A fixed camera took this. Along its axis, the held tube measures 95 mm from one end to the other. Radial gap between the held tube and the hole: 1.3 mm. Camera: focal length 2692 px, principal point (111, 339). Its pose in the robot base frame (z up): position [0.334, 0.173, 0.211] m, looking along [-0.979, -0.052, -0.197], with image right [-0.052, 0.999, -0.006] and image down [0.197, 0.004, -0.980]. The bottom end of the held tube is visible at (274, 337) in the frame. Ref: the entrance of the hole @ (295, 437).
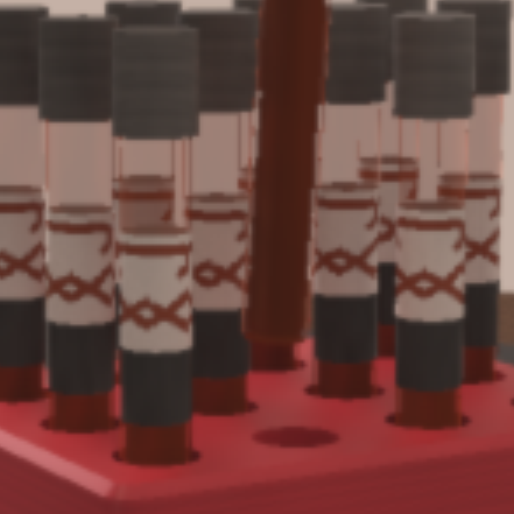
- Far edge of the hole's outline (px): (295, 427)
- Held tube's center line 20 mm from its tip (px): (284, 182)
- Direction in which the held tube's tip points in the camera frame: [-0.05, 0.97, 0.23]
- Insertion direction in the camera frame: [0.01, 0.98, 0.20]
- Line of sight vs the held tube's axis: 76.7 degrees
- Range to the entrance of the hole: 34.5 cm
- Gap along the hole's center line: 1.30 cm
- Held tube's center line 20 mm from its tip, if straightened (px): (275, 181)
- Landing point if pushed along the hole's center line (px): (274, 437)
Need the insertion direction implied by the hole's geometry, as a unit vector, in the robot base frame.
[0.00, 0.00, -1.00]
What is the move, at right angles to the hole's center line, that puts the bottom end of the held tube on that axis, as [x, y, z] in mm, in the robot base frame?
[-0.3, 2.8, 0.0]
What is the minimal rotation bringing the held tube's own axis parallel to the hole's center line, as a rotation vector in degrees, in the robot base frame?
[3, -2, 0]
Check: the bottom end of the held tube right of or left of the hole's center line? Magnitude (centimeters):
0.28 cm left
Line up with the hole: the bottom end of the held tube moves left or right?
Right
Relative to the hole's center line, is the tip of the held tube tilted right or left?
Left
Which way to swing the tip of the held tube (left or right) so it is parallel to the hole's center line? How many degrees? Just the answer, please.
3.1 degrees right
